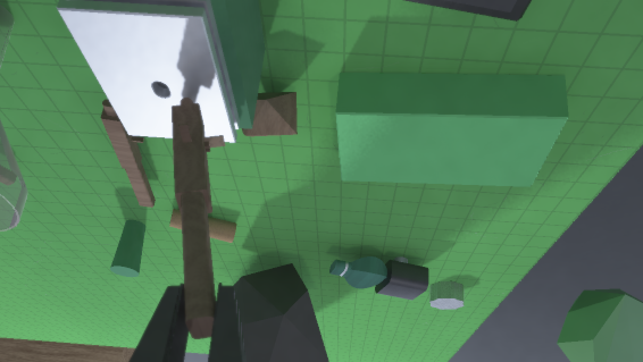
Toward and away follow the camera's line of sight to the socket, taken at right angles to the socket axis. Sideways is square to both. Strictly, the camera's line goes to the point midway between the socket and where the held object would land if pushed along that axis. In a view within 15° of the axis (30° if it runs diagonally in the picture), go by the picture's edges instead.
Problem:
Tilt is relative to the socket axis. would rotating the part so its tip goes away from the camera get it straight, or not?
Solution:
no

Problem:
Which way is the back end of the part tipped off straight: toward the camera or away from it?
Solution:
The back end is tipped toward the camera.

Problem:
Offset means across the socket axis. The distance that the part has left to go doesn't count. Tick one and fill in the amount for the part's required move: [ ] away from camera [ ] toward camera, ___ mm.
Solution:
Toward camera, 1.6 mm

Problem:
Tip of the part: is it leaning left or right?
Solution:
Left.

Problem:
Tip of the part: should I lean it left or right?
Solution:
Right.

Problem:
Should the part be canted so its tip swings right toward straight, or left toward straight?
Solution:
Right

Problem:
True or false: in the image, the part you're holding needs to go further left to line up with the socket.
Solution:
True

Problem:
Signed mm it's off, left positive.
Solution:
-8.1 mm

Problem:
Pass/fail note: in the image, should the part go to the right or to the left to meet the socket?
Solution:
To the left
